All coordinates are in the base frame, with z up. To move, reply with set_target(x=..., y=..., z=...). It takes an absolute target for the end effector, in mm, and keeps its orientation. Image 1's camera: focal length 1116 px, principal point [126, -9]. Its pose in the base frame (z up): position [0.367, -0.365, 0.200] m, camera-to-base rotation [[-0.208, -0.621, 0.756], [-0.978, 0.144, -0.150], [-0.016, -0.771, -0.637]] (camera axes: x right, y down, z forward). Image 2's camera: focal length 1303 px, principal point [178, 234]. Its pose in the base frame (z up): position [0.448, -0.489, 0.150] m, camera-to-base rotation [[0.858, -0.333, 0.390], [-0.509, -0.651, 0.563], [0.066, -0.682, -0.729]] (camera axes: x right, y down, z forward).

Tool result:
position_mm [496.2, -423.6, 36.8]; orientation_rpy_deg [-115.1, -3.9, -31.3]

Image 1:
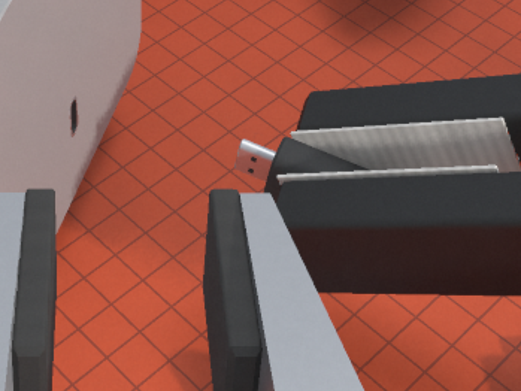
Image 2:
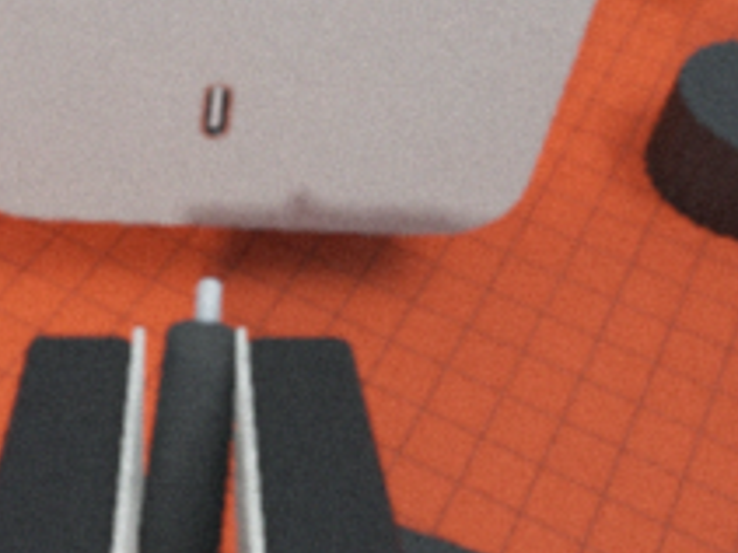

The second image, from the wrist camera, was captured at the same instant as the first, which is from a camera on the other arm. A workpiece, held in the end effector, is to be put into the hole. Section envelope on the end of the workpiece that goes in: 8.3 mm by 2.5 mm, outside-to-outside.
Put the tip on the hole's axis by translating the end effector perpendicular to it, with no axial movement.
set_target(x=497.7, y=-424.5, z=34.3)

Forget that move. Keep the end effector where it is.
set_target(x=496.2, y=-423.6, z=36.8)
